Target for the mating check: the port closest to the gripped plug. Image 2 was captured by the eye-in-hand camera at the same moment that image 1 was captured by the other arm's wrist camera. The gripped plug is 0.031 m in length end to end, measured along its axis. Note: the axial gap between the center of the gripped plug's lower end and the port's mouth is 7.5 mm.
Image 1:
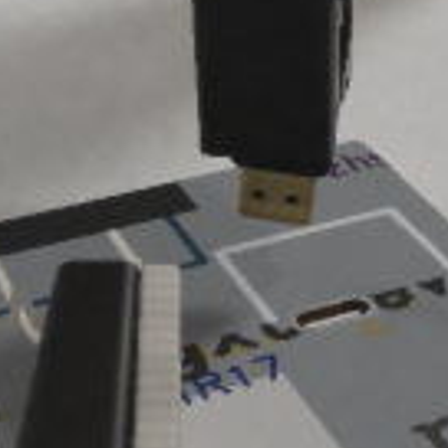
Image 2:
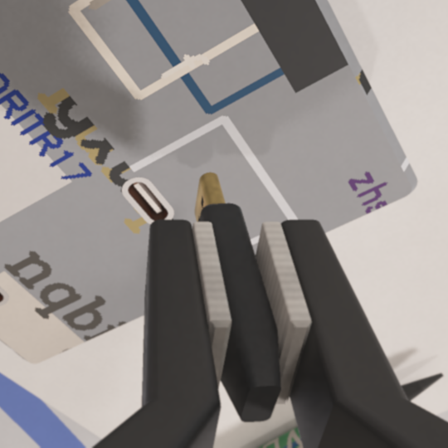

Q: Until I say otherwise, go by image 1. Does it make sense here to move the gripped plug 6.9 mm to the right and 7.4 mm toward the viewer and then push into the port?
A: Not yet. Tilt the gripped plug's tail end 4° to the left and 2° toward the viewer, pivoting on its tip. Roll it 35° anticlockwise, as seen from its tail end. Then make that move, and slide it straight in.
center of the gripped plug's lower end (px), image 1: x=274, y=217
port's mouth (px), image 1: x=333, y=313
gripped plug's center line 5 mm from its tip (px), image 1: x=278, y=178
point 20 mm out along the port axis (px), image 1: x=342, y=157
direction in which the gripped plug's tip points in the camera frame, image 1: [-0.07, 0.85, 0.53]
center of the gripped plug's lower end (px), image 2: x=205, y=194
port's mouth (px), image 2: x=148, y=201
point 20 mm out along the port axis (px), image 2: x=161, y=304
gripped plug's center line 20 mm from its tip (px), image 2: x=237, y=316
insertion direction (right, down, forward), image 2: [-0.02, -0.66, 0.75]
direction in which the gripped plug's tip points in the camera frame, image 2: [-0.06, -0.71, 0.70]
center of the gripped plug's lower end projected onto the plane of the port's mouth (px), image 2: x=198, y=159
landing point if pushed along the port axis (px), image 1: x=272, y=272
